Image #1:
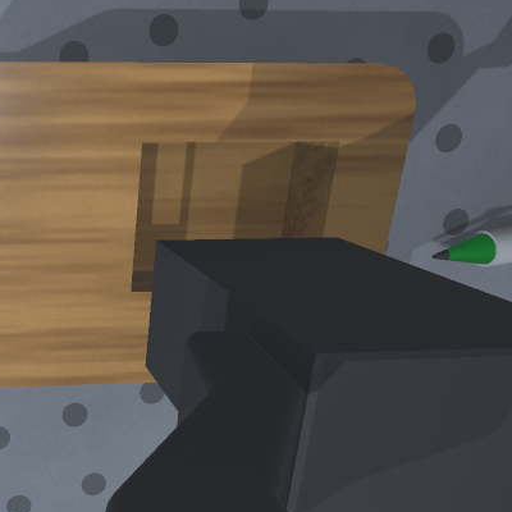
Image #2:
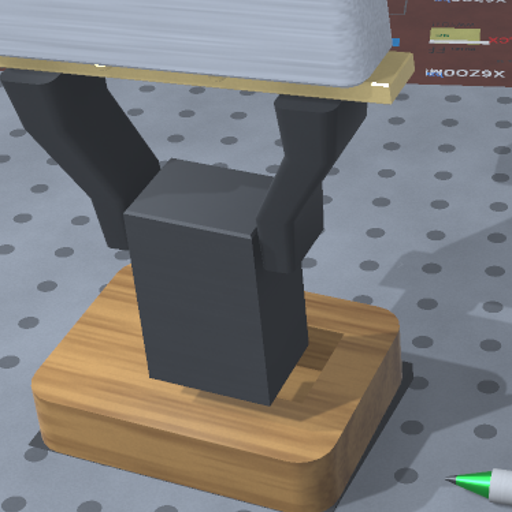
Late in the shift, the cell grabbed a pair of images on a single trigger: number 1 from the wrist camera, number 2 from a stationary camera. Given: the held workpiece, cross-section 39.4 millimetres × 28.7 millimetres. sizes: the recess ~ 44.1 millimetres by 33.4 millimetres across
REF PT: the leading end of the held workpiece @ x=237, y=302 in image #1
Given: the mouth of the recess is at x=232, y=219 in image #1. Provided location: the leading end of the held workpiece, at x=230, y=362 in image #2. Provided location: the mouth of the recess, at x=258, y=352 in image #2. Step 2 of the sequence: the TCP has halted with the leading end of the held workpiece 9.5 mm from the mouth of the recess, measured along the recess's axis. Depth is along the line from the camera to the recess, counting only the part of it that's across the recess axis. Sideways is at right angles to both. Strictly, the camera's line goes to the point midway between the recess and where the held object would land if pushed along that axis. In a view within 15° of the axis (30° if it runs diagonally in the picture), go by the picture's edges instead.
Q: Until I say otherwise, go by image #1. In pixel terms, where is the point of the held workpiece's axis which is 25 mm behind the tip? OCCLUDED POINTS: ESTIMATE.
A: x=296, y=345

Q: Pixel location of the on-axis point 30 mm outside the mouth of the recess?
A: x=303, y=250

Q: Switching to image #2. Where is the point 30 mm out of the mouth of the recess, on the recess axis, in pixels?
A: x=249, y=276

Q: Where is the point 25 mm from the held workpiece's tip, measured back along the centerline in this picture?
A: x=222, y=297

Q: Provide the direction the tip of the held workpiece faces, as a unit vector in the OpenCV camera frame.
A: [0.06, 0.85, 0.52]

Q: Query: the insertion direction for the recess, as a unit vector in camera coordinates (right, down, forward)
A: [0.06, 0.85, 0.52]

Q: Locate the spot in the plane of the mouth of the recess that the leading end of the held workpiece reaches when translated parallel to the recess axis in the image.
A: x=233, y=386

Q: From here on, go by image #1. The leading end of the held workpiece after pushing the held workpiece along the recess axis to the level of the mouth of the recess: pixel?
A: x=219, y=289

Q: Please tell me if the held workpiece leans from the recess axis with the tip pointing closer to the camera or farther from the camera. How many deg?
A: 0°
